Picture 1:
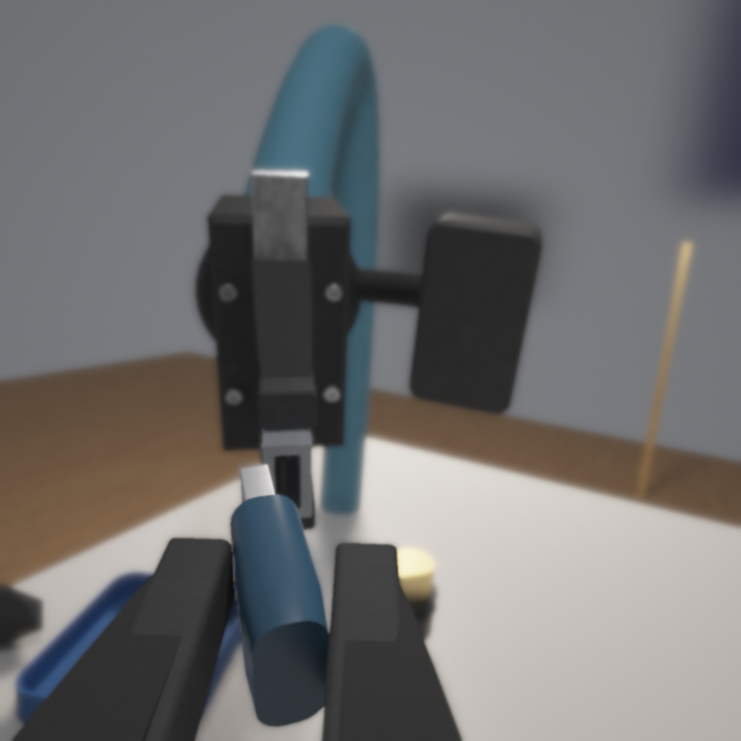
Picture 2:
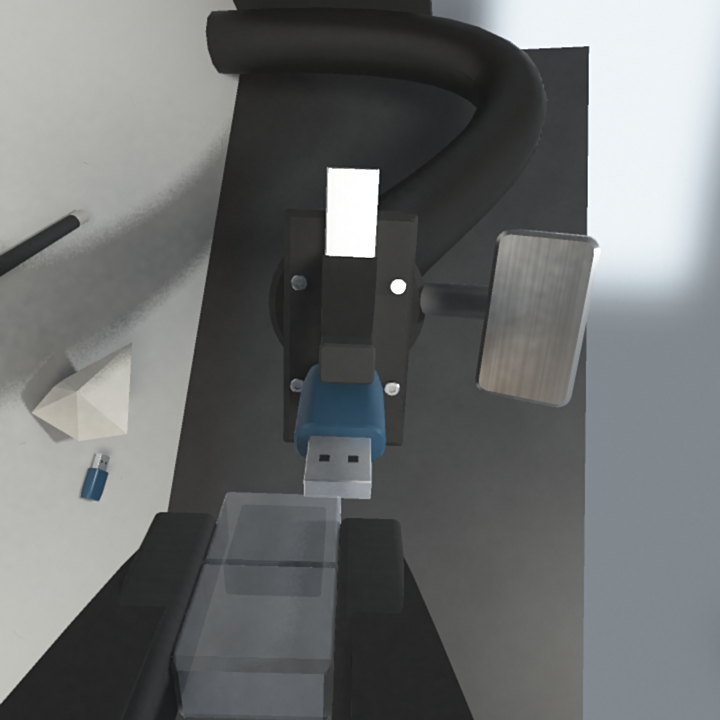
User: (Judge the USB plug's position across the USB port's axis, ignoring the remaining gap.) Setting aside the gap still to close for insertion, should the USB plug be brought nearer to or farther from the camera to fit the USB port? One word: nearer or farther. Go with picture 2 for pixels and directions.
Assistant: nearer
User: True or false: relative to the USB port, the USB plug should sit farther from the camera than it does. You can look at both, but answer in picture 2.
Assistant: False
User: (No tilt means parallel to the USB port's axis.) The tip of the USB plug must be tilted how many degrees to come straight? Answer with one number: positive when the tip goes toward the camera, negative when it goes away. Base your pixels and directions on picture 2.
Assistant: +8°
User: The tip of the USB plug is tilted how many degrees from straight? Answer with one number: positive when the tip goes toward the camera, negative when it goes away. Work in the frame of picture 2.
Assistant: -8°
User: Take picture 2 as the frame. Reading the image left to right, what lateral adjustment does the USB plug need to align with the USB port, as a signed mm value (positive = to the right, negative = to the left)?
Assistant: -8.1 mm
